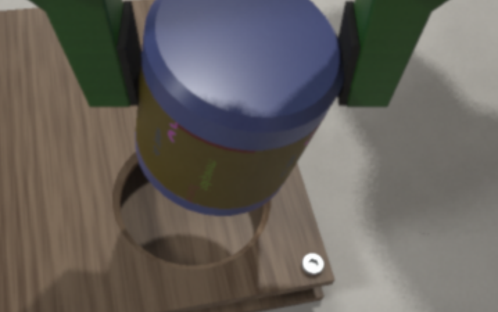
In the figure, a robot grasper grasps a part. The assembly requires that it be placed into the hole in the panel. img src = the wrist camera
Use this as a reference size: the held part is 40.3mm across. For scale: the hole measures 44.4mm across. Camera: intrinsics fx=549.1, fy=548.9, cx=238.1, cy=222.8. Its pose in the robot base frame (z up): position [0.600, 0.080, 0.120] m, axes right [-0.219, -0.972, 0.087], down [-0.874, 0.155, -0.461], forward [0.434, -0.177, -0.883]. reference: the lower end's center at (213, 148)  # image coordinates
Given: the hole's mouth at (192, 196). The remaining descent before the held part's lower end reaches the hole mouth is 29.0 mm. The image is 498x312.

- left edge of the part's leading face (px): (143, 139)
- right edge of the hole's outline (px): (264, 200)
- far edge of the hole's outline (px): (196, 137)
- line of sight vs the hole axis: 30°
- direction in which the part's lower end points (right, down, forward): [-0.21, 0.40, 0.89]
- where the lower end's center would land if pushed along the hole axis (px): (209, 203)
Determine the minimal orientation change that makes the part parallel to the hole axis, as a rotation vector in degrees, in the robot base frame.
[-6, 5, 0]
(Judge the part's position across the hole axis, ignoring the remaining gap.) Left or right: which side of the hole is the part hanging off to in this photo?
right
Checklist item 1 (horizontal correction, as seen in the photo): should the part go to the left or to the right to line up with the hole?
Left
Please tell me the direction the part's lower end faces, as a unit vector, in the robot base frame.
[0.08, 0.11, -0.99]
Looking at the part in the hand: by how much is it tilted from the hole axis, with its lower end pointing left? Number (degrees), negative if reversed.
7
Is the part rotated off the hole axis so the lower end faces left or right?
left
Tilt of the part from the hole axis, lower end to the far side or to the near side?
far side
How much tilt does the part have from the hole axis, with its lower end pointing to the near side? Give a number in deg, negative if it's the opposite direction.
-3
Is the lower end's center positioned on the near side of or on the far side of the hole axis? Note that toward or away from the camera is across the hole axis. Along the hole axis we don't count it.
near side
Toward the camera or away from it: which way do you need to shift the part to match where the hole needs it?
Away
